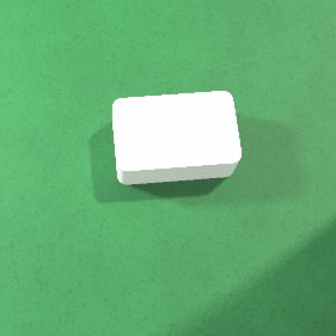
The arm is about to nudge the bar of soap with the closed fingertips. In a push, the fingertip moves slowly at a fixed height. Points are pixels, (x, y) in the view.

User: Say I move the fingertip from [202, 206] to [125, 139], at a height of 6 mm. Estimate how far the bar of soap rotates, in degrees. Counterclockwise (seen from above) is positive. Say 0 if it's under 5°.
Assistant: -29
